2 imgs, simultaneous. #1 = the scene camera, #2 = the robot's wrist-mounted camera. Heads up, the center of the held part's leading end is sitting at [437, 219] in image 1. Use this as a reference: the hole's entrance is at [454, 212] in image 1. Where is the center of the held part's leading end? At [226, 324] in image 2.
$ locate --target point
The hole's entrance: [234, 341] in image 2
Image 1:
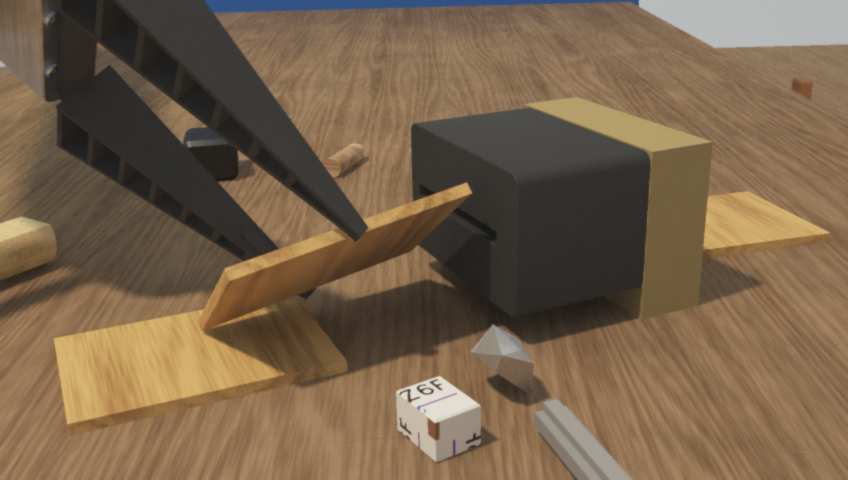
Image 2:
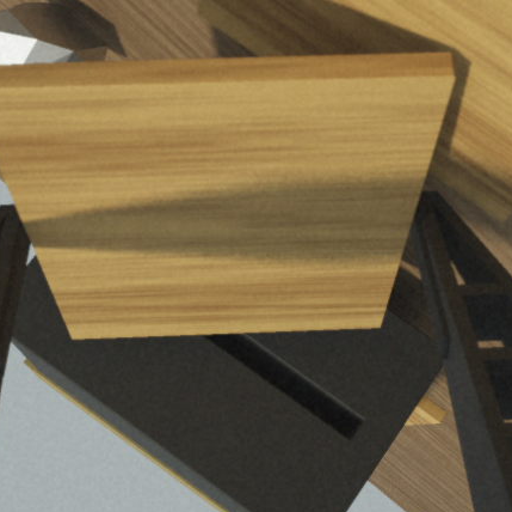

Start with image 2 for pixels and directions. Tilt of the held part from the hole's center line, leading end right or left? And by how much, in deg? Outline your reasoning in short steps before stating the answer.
Leading end at [226, 324]
50 mm back along its center line: [220, 209]
If it were straight, that would be at [230, 258]
The difference has a component of 11.0 px left
At about 6.26 px/mm, that's 11.0 / 6.26 = 1.8 mm
Its rear end leans asin(1.8 / 50) = 2° that way, so its leading end points right
So: 2 degrees right

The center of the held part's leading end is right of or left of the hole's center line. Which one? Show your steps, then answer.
Leading end at [226, 324], hole at [234, 341]
Gap along the axis ≈ 8.5 mm
Pushed straight in, it lands at [226, 332]
Its miss has a component of 7.9 px left
Scale that way ≈ 4.73 px/mm
Offset = 7.9 / 4.73 = 1.7 mm
So: Left

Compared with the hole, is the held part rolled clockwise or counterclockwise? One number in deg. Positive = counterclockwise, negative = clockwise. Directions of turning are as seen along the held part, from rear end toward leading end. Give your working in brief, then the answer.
Across its leading end, its midline runs from [72, 330] to [379, 318]
Matched to the hole, that would run from [107, 244] to [355, 410]
So it's rolled about 38° counterclockwise
So: 38

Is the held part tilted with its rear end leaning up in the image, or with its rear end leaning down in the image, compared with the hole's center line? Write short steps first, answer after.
Leading end at [226, 324]
50 mm back along its center line: [220, 209]
If it were straight, that would be at [230, 258]
The difference has a component of 50.2 px up in the image
At about 6.0 px/mm, that's 50.2 / 6.0 = 8.4 mm
Its rear end leans asin(8.4 / 50) = 10° that way, so its leading end points down in the image
So: Up

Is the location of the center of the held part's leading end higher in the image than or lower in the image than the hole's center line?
Higher

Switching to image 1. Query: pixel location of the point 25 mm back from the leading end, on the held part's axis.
[378, 241]

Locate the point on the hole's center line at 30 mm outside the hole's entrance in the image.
[380, 225]

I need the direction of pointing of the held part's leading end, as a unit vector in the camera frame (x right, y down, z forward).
[0.84, -0.32, 0.44]

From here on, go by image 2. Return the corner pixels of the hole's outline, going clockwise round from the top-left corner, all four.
[121, 247], [364, 420], [351, 440], [107, 265]

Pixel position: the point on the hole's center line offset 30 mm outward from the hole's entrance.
[237, 310]

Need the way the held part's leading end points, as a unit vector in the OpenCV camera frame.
[-0.02, 0.44, 0.90]

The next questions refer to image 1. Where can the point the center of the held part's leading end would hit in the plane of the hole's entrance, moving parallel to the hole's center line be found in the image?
[457, 215]
